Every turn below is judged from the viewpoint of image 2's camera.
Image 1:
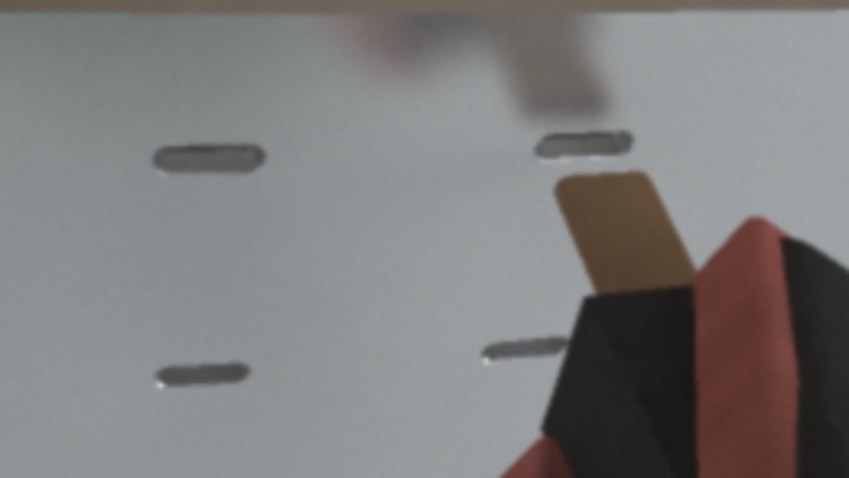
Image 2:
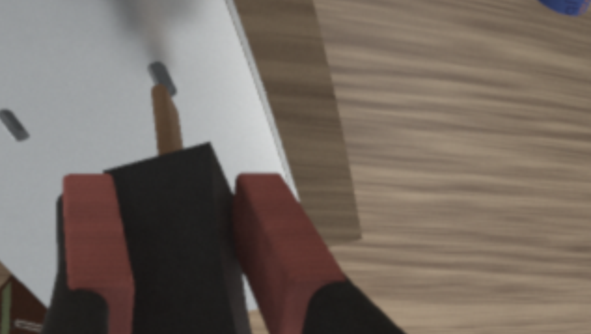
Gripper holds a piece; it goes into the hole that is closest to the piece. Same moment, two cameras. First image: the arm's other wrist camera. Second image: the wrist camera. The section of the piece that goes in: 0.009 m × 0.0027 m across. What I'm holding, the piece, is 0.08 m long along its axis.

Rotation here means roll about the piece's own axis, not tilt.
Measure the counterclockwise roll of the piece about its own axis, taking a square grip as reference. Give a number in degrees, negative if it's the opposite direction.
25
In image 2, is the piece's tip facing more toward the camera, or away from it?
away
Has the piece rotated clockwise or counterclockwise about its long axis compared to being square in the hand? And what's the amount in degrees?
counterclockwise, 25 deg
